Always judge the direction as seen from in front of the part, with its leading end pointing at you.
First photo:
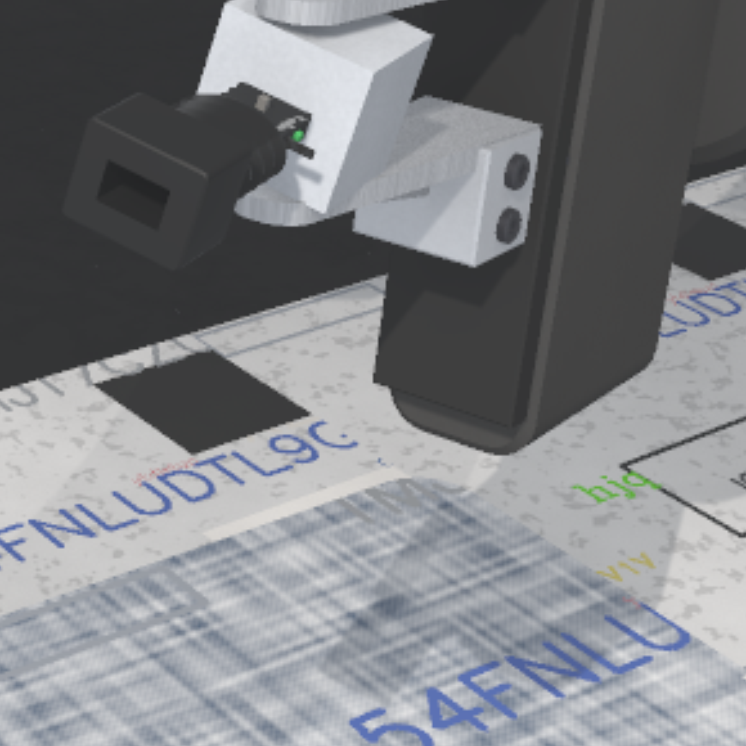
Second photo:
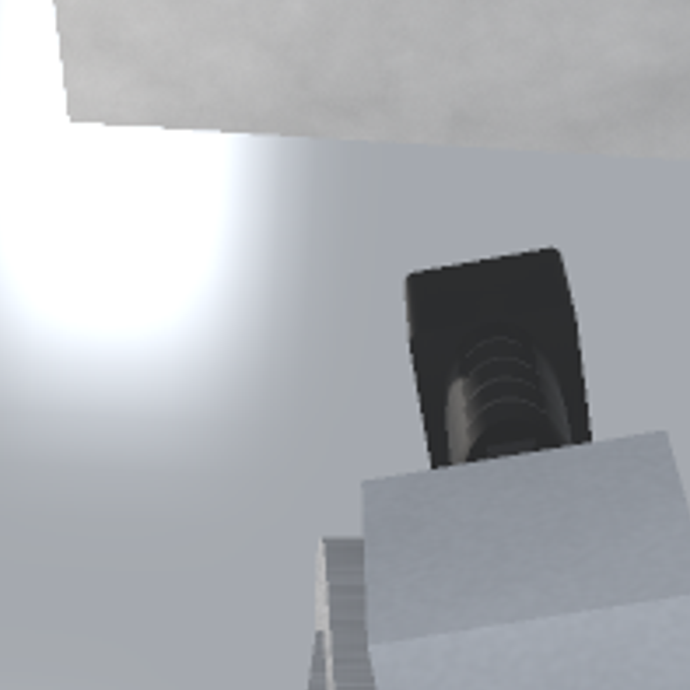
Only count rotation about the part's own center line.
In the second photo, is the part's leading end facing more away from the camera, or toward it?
away
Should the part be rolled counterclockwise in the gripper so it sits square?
yes
